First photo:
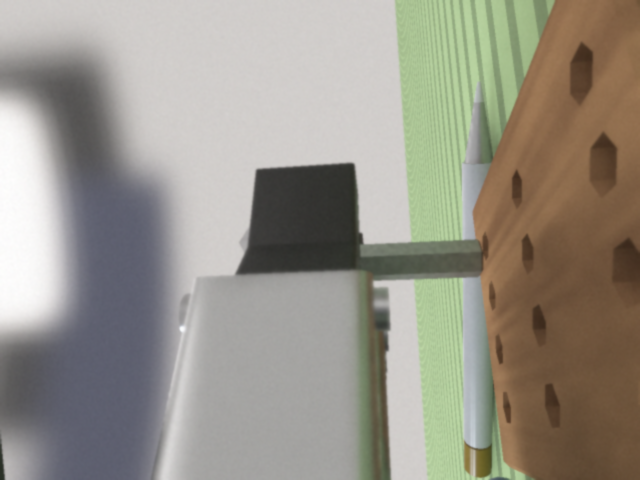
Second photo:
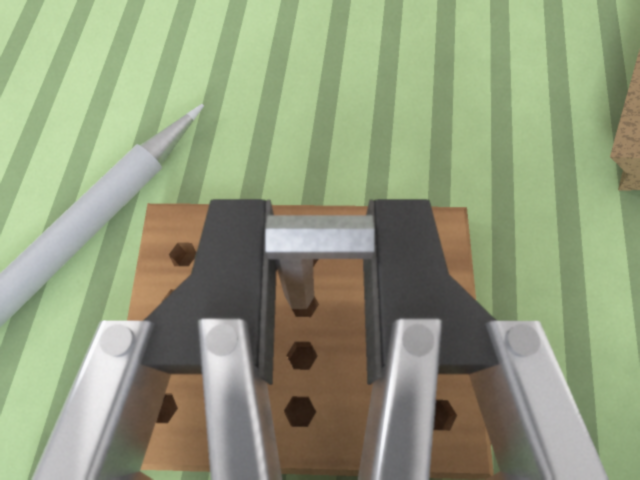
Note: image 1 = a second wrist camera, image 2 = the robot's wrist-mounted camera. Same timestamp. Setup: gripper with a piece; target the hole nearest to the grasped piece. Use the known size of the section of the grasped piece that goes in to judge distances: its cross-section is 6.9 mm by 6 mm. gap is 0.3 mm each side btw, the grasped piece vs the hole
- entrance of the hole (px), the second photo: (303, 304)
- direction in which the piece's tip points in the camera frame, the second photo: [0.00, 0.37, 0.93]
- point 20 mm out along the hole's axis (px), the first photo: (411, 259)
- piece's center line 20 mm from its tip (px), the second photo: (295, 270)
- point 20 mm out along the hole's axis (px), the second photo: (298, 281)
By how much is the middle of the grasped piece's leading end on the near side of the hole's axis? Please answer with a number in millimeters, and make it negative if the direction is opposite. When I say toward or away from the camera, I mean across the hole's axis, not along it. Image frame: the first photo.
-0.5
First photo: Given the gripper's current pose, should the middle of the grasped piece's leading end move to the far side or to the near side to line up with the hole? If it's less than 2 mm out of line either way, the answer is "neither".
neither
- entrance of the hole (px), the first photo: (527, 254)
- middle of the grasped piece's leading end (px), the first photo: (480, 258)
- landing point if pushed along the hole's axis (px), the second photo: (301, 304)
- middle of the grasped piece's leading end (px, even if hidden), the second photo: (299, 296)
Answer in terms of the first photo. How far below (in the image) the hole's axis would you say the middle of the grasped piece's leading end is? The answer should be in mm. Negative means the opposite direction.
0.3
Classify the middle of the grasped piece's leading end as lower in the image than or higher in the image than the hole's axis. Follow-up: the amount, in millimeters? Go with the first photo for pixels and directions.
0.3 mm lower
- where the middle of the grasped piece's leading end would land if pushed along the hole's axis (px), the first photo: (526, 256)
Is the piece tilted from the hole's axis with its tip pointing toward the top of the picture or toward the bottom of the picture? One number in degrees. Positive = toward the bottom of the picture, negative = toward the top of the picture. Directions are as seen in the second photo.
0
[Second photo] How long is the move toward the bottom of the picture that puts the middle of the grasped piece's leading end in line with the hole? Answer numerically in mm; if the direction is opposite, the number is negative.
-0.1
